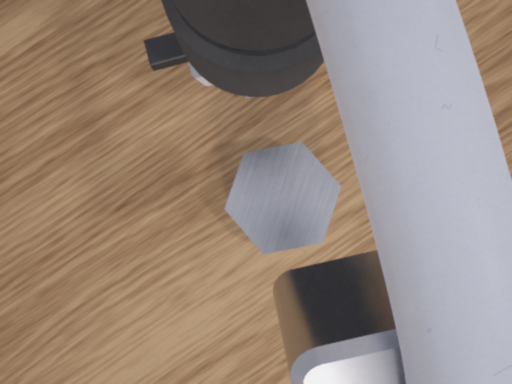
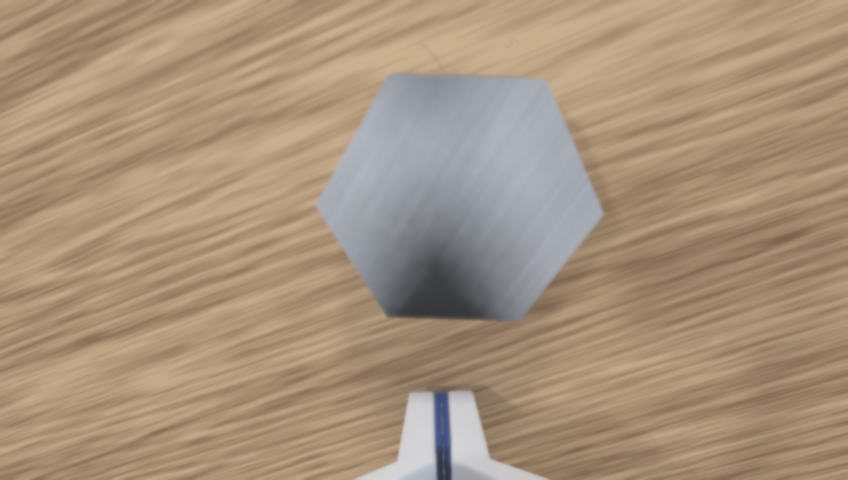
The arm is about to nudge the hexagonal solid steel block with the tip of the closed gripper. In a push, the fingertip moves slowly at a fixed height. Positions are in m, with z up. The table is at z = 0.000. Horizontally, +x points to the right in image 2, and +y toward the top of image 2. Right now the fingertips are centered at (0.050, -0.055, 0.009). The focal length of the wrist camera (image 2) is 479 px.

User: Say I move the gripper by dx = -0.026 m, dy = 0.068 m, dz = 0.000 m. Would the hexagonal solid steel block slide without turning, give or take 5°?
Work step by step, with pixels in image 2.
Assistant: The push goes from (442, 419) to (334, 186).
In image 2, it goes mostly up.
The center of mass is at (456, 192). Projected to the push's height, it's at (455, 187).
The push's line passes left of the center of mass.
Pushing up, left of the center of mass, turns it clockwise.
Answer: No.
